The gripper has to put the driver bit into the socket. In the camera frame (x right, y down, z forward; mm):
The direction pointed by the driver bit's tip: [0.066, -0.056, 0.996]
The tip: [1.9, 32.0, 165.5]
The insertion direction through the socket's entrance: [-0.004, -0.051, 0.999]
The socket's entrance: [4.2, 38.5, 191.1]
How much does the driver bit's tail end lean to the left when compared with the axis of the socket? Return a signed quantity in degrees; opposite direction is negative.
+4
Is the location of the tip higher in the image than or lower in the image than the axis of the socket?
higher
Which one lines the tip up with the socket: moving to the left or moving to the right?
right
